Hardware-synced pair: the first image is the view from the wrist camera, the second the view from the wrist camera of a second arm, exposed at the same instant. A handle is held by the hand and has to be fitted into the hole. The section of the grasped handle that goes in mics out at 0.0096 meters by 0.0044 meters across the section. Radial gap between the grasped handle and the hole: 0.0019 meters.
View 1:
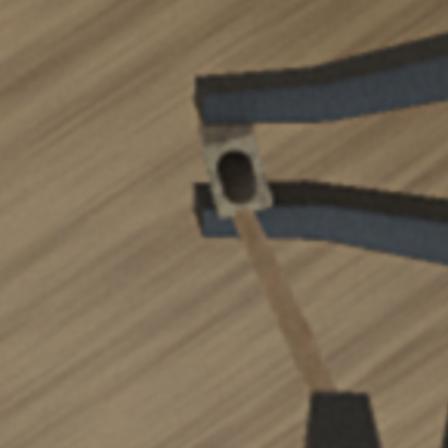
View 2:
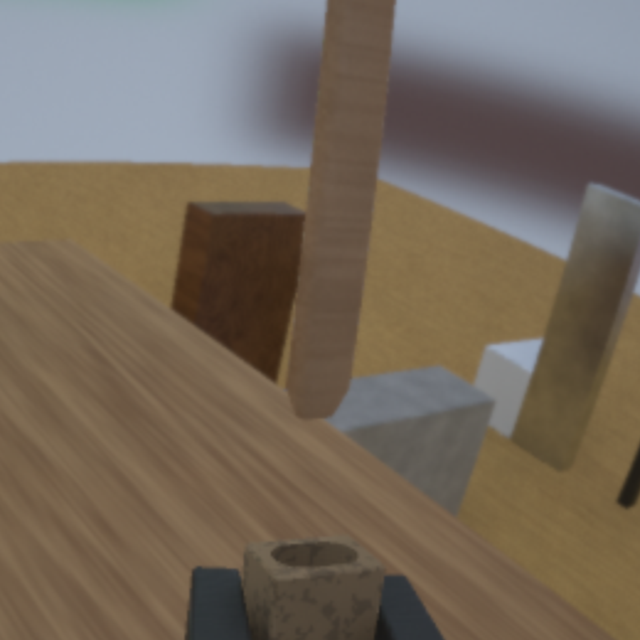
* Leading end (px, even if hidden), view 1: (245,221)
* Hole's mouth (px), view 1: (237,177)
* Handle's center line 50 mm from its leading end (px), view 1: (293,326)
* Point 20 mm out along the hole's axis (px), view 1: (243,209)
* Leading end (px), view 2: (314,415)
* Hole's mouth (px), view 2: (315,554)
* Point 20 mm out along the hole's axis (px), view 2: (330,421)
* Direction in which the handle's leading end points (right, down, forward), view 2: [-0.08, 0.93, 0.36]
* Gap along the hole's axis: 21 mm
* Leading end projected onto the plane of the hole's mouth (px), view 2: (299,555)
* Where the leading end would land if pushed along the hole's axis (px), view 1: (239,188)
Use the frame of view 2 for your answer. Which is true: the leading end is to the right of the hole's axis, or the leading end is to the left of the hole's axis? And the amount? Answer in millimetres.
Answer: Left, 2 mm
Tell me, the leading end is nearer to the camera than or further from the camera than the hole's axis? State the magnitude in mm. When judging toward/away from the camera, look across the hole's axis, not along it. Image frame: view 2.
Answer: Nearer, 1 mm
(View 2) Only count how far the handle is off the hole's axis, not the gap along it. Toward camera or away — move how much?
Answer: 1 mm away from the camera.
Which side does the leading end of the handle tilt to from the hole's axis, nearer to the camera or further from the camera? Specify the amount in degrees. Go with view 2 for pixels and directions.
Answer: Further, 5°
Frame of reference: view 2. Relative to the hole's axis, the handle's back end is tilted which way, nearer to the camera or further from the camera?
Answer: Nearer
